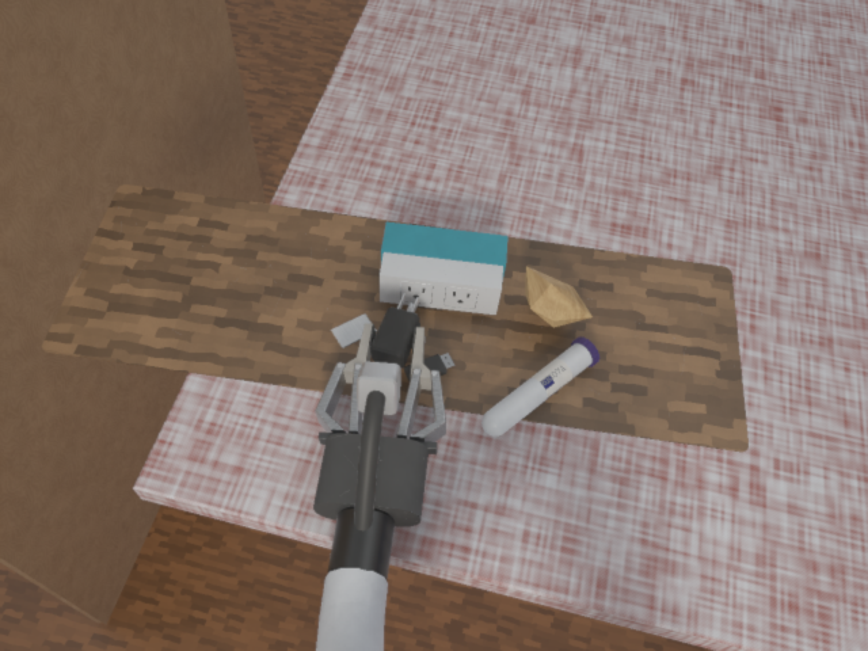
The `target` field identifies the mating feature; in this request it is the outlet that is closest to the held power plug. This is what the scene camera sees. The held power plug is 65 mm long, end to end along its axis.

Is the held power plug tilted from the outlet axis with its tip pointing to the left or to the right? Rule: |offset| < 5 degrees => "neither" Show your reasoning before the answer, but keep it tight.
Tip at [411, 300]
50 mm back along its center line: [392, 345]
If it were straight, that would be at [404, 348]
The difference has a component of 12.5 px to the left
At about 1.16 px/mm, that's 12.5 / 1.16 = 10.8 mm
Its back end leans asin(10.8 / 50) = 12° that way, so its tip points to the right
Answer: right
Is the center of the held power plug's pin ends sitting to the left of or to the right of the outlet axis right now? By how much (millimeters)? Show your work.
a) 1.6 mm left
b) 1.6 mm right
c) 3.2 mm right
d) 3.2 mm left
Tip at [411, 300], outlet at [416, 292]
Gap along the axis ≈ 10.7 mm
Pushed straight in, it lands at [413, 290]
Its miss has a component of 3.5 px to the left
Scale that way ≈ 1.1 px/mm
Offset = 3.5 / 1.1 = 3.2 mm
Answer: d
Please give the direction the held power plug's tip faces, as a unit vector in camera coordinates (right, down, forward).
[0.31, -0.79, 0.53]
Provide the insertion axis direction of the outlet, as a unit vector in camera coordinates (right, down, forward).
[0.10, -0.84, 0.54]
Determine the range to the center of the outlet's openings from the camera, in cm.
68.9 cm
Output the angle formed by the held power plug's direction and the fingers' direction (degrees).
12
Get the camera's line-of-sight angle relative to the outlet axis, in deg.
55
